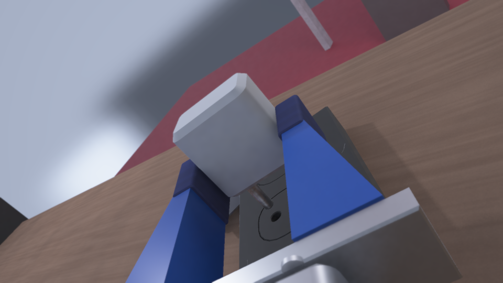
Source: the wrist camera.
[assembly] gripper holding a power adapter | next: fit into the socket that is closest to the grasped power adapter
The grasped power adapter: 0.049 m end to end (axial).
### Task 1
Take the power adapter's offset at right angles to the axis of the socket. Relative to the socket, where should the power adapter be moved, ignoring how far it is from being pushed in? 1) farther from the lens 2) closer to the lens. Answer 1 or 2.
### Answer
1
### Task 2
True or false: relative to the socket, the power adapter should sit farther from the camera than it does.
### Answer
True
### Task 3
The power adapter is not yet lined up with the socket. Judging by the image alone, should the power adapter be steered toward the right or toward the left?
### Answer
Toward the left
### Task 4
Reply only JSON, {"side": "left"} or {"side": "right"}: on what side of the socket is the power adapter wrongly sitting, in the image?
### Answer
{"side": "right"}
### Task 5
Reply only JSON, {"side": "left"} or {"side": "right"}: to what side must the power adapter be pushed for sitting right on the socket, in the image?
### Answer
{"side": "left"}
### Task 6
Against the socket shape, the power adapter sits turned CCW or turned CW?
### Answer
CW
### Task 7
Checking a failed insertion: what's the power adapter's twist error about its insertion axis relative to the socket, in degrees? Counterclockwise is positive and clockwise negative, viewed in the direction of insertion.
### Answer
-4°
